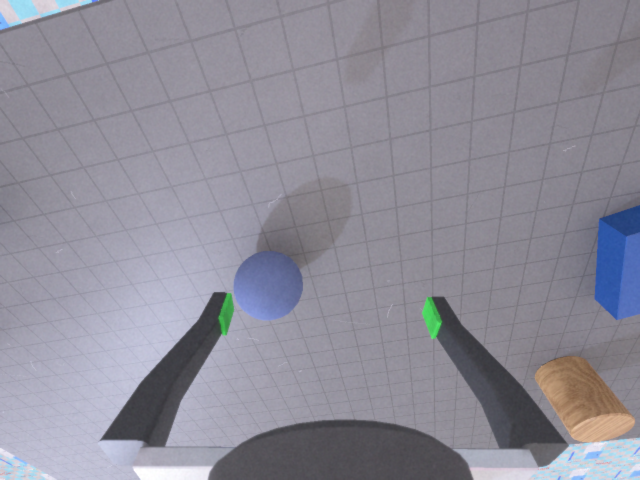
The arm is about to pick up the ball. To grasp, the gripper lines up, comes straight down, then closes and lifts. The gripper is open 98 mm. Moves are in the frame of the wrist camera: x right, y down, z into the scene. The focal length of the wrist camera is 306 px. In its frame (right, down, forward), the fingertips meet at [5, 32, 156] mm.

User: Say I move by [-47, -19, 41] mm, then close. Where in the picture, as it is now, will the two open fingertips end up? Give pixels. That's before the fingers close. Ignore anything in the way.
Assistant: [178, 259] and [331, 262]

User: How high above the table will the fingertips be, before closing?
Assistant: 23 mm

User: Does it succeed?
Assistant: No

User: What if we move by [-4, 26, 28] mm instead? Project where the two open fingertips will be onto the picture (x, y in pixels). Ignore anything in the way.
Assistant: [240, 335] and [402, 338]

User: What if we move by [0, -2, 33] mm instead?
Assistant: [248, 287] and [406, 290]

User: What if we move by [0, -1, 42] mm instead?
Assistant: [251, 286] and [402, 289]

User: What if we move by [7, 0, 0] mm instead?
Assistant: [247, 301] and [438, 304]

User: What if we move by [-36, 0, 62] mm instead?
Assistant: [207, 283] and [345, 286]

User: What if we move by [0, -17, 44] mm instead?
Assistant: [252, 260] and [401, 264]

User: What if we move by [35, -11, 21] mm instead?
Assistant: [304, 273] and [471, 277]

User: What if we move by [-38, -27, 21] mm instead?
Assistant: [177, 246] and [346, 250]
